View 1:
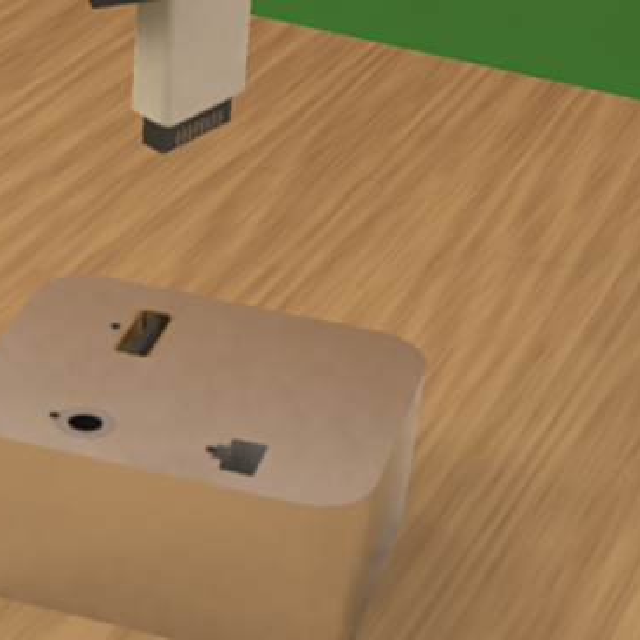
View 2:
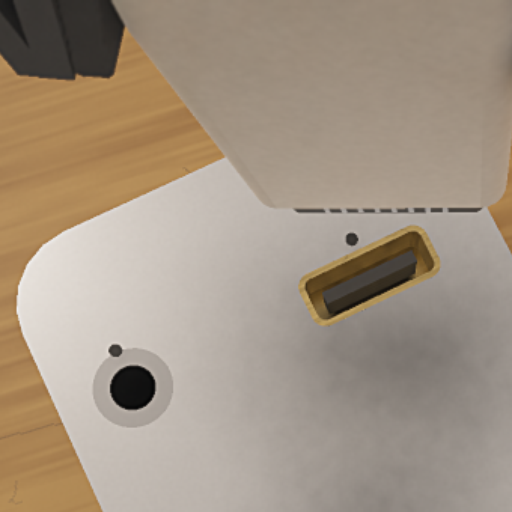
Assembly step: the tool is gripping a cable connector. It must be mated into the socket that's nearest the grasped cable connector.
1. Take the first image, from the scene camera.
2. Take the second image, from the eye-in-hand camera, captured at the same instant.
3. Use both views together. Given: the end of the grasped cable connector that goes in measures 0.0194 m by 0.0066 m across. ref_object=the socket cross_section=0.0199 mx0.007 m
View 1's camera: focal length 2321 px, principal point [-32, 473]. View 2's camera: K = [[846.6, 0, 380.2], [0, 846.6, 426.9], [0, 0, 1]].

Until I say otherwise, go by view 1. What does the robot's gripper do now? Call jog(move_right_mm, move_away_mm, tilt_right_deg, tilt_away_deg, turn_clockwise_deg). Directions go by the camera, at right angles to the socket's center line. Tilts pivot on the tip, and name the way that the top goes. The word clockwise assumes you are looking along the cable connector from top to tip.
jog(-4.8, 1.4, 2, 8, -28)
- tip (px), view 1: [186, 132]
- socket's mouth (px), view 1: [144, 333]
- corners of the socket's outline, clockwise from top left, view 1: [142, 309], [174, 315], [147, 357], [113, 350]
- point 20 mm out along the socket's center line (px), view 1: [151, 246]
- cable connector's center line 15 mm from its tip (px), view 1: [190, 64]
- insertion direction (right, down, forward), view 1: [-0.04, 0.85, 0.53]
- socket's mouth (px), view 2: [369, 275]
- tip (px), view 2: [388, 181]
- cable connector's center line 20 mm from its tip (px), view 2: [361, 90]
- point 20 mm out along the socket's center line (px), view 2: [369, 229]
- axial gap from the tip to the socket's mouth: 0.0459 m
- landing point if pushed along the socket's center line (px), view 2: [382, 304]
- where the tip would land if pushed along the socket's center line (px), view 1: [167, 338]
